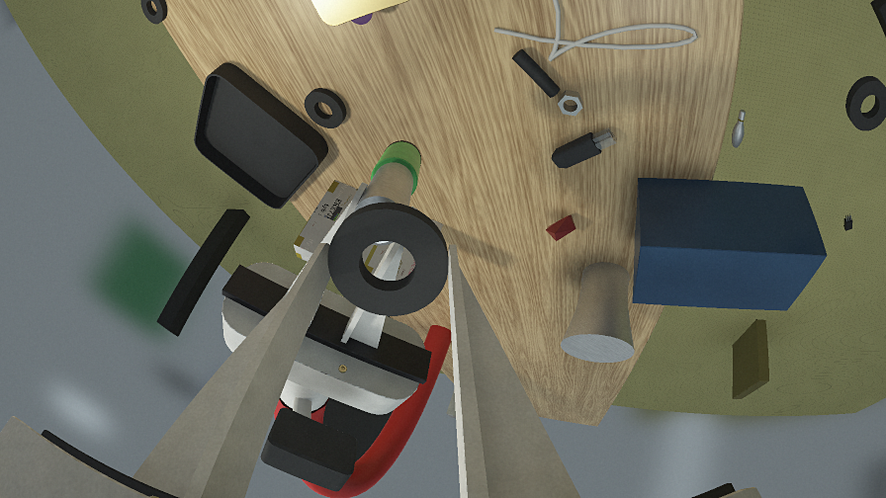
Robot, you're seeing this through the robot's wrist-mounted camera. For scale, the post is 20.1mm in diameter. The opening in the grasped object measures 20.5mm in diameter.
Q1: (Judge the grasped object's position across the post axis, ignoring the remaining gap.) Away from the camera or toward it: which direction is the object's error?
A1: Away from the camera.
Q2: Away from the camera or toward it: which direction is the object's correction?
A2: Toward the camera.
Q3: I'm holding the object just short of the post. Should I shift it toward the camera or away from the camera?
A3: I should shift it toward the camera.
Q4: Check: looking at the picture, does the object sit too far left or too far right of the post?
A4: Too far right
